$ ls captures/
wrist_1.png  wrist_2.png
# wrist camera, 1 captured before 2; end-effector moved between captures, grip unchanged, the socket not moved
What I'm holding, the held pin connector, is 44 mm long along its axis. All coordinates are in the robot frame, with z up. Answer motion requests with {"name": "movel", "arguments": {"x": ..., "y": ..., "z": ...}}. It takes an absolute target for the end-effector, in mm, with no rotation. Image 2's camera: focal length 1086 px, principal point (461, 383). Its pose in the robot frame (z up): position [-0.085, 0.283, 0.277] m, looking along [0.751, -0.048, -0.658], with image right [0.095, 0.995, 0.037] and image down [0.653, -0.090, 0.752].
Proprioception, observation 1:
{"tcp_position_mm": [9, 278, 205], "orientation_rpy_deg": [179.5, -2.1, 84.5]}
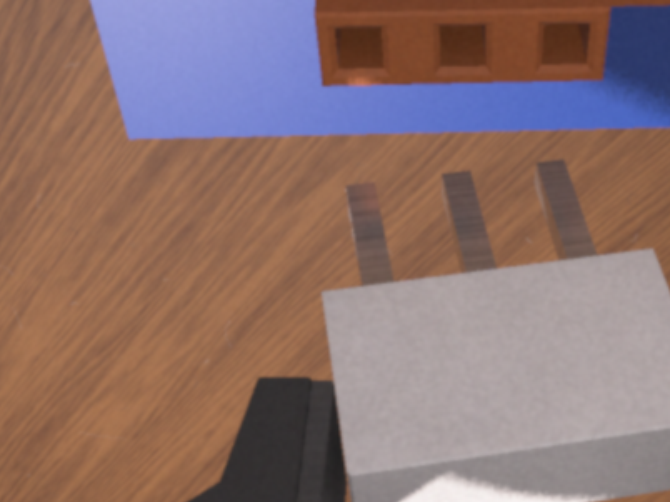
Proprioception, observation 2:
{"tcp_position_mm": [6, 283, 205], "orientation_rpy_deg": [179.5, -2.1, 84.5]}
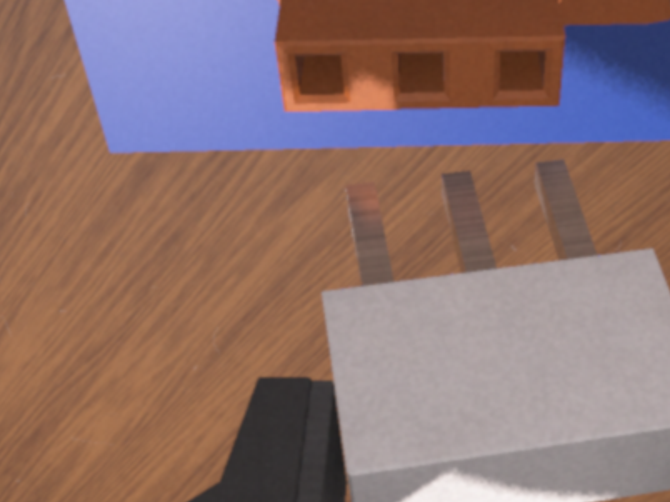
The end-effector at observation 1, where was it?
[9, 278, 205]

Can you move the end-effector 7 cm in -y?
{"name": "movel", "arguments": {"x": 6, "y": 213, "z": 205}}
